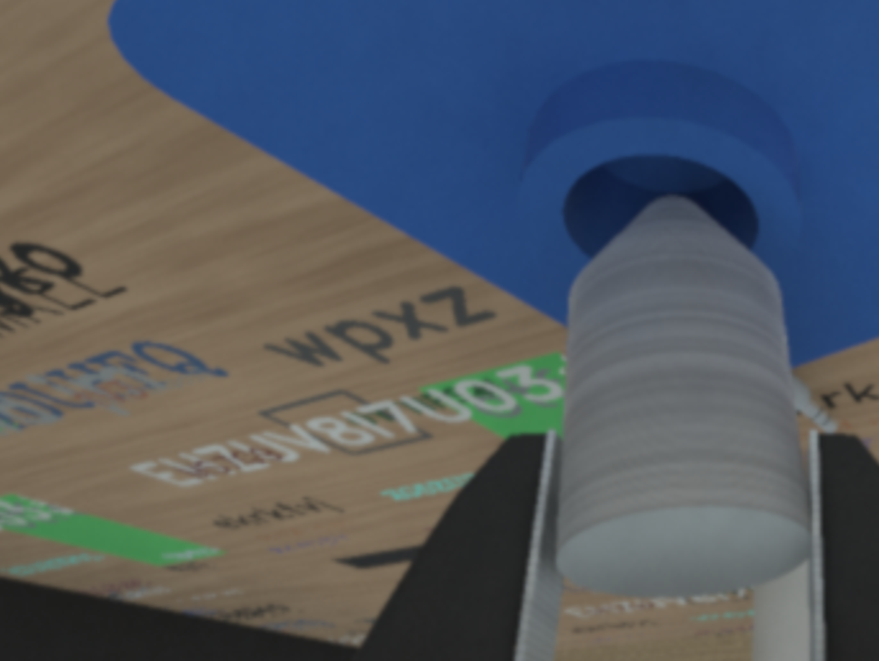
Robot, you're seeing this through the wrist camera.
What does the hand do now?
Tilt the gripped peg's rear end 4 deg left and 4 deg to the far side, pivoting on its tip. Move the gripped peg 1.6 mm left and 4.9 mm to the far side. Then guide it straight in.
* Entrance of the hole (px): (662, 225)
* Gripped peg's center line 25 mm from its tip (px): (678, 347)
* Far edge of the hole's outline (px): (658, 282)
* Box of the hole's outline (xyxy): [563, 154, 758, 283]
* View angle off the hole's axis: 50 deg
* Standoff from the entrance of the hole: 2.1 mm
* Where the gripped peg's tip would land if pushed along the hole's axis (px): (673, 206)
